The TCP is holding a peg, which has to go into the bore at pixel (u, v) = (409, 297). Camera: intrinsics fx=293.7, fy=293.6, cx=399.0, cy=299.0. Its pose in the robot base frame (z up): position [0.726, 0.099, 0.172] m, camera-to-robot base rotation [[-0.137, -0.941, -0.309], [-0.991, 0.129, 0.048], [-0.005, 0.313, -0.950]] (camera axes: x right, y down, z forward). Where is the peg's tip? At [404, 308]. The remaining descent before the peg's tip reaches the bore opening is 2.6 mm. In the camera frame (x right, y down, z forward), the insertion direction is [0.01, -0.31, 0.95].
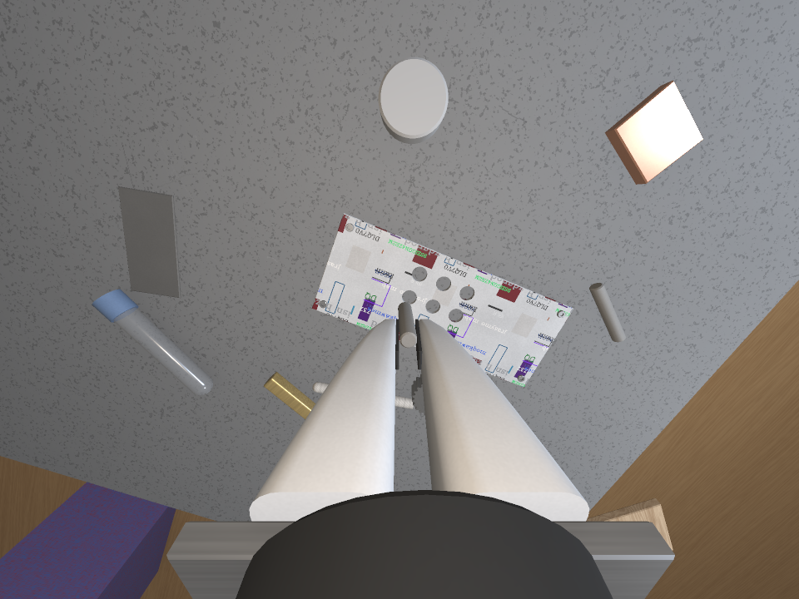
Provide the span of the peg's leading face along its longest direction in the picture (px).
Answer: 11

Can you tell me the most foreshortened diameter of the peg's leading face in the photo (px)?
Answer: 10

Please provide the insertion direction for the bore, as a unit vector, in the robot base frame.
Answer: [0.00, 0.00, -1.00]

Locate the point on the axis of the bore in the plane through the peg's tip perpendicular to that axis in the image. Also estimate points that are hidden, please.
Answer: [409, 298]

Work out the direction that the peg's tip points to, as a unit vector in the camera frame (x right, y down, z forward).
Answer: [-0.02, -0.31, 0.95]

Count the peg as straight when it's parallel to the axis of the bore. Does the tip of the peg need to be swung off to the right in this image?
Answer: Yes.

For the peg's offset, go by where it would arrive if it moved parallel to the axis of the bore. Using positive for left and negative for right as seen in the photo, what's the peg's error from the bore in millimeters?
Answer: +3 mm

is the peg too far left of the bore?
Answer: yes

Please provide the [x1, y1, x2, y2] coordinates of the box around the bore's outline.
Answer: [401, 290, 416, 304]

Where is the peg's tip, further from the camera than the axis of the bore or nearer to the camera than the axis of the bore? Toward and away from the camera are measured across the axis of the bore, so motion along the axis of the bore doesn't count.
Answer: Further

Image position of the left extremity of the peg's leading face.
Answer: [399, 308]

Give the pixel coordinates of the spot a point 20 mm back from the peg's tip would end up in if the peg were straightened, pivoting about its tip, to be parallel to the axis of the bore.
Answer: [405, 321]

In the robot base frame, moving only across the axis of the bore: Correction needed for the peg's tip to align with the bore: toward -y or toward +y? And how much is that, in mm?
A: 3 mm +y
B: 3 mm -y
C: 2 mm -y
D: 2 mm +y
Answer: B

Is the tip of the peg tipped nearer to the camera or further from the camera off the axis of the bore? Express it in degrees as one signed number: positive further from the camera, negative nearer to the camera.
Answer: 0

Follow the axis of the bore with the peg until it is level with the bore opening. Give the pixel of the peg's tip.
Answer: [404, 306]
